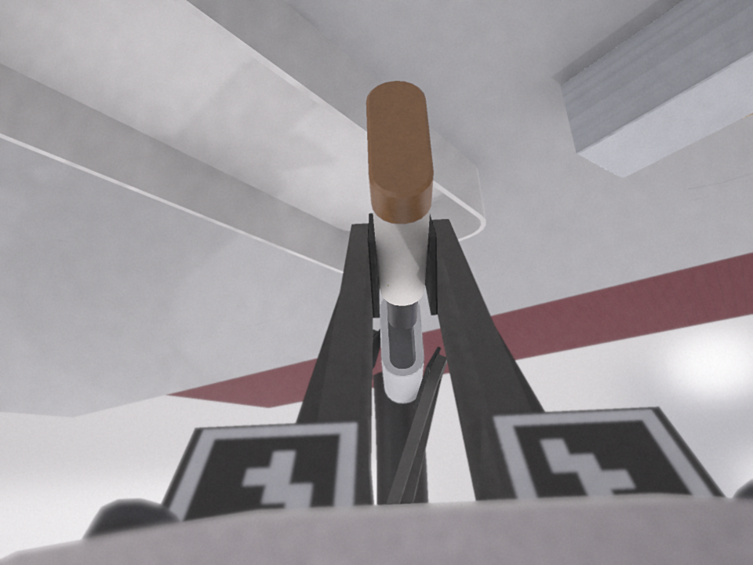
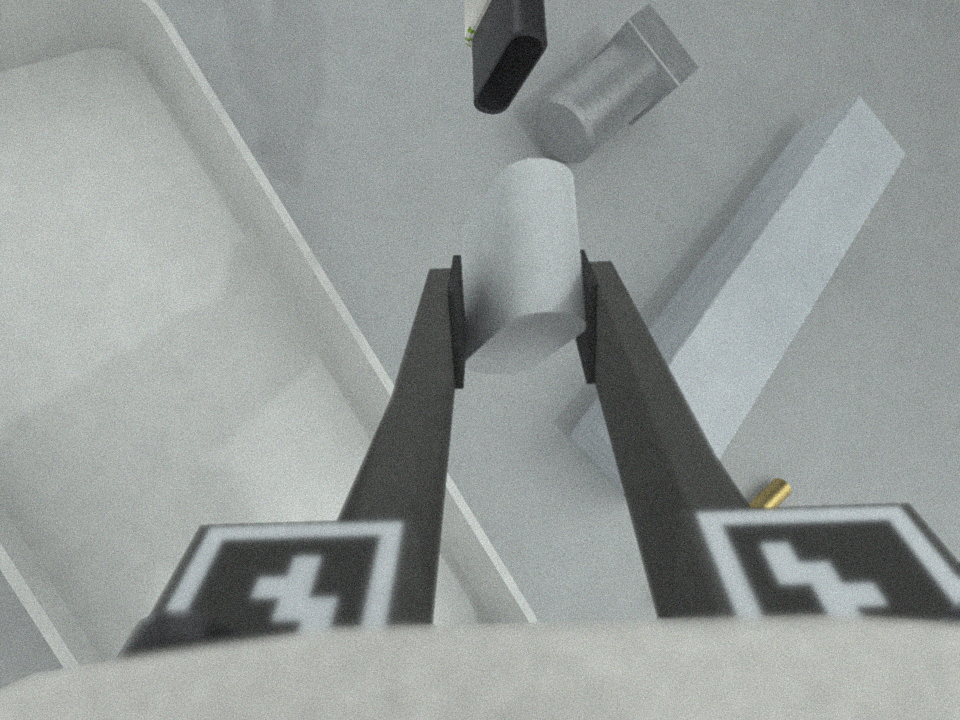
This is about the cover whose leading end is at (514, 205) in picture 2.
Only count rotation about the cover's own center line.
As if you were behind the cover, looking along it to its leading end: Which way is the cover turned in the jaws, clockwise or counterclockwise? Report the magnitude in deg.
clockwise, 25°

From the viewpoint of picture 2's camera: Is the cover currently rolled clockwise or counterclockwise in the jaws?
clockwise

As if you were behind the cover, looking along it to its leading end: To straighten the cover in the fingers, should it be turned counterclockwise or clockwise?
counterclockwise

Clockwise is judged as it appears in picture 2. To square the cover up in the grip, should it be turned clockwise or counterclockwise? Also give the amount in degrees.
counterclockwise, 25°
